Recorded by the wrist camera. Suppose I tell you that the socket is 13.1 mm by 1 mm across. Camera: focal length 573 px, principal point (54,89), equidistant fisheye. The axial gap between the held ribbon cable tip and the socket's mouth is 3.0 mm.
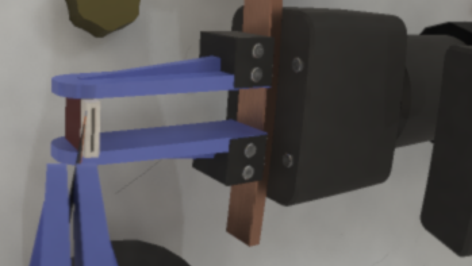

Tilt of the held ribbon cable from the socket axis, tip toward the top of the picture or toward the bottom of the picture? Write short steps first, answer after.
Tip at (84,131)
30 mm back along its center line: (75,181)
If it were straight, that would be at (121,164)
The difference has a component of 15.4 px toward the bottom of the picture
At about 4.06 px/mm, that's 15.4 / 4.06 = 3.8 mm
Its back end leans asin(3.8 / 30) = 7° that way, so its tip points toward the top of the picture
So: Up
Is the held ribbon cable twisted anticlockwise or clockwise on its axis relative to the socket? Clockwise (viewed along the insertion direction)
Clockwise
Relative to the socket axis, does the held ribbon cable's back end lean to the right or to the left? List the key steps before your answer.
Tip at (84,131)
30 mm back along its center line: (75,181)
If it were straight, that would be at (121,164)
The difference has a component of 43.5 px to the left
At about 4.12 px/mm, that's 43.5 / 4.12 = 10.6 mm
Its back end leans asin(10.6 / 30) = 21° that way, so its tip points to the right
So: Left
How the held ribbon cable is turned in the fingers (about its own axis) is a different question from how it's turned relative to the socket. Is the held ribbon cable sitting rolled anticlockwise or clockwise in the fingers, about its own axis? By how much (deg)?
3° clockwise
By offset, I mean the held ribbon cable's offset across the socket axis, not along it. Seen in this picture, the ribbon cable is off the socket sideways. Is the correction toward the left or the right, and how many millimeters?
Toward the right, 3.5 mm
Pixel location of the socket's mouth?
(93,130)
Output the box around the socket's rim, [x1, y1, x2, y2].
[90, 108, 95, 152]
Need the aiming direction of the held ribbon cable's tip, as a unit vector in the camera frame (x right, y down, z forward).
[0.12, -0.31, 0.94]
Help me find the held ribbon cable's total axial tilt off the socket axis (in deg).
22
